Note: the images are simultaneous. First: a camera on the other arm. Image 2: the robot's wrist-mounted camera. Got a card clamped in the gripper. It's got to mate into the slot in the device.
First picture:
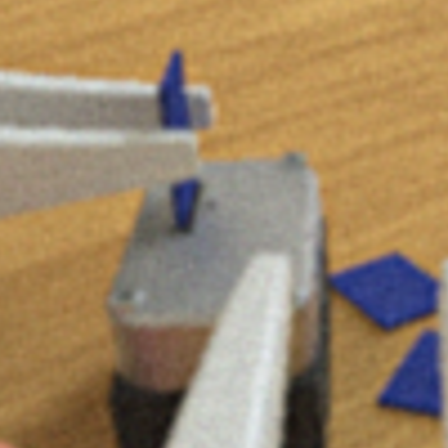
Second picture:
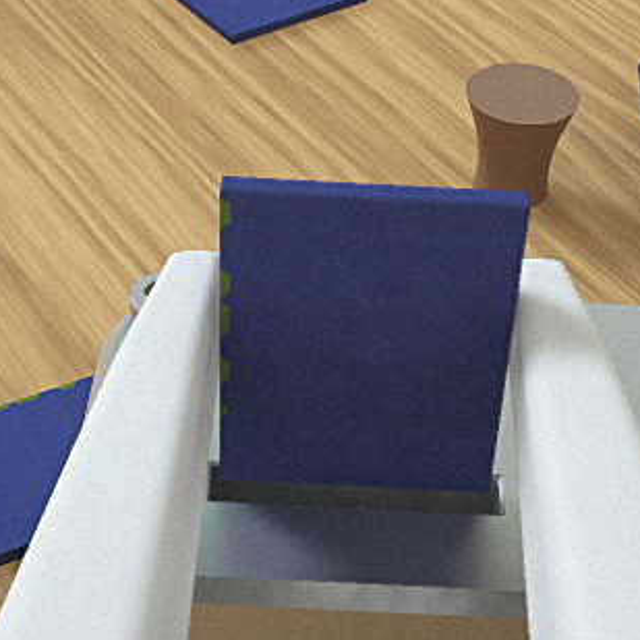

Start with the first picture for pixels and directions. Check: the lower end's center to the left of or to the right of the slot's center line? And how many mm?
0 mm

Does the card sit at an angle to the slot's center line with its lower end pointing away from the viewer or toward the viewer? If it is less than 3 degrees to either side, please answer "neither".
neither
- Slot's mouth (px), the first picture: (187, 206)
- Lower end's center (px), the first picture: (187, 202)
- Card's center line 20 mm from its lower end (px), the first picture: (176, 119)
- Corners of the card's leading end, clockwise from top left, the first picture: (189, 179), (197, 179), (184, 226), (175, 227)
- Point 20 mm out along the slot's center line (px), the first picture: (176, 124)
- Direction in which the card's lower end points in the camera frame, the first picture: [0.06, 0.90, 0.43]
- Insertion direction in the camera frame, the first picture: [0.06, 0.90, 0.43]
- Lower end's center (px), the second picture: (354, 479)
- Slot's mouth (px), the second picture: (354, 487)
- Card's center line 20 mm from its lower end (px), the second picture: (367, 308)
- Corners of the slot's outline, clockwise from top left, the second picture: (211, 463), (498, 477), (501, 512), (206, 498)
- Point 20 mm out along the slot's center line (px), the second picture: (366, 318)
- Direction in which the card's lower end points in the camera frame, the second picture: [-0.05, 0.82, 0.57]
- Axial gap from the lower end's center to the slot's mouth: 1 mm
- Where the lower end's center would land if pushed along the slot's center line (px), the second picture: (353, 487)
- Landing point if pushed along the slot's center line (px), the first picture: (187, 206)
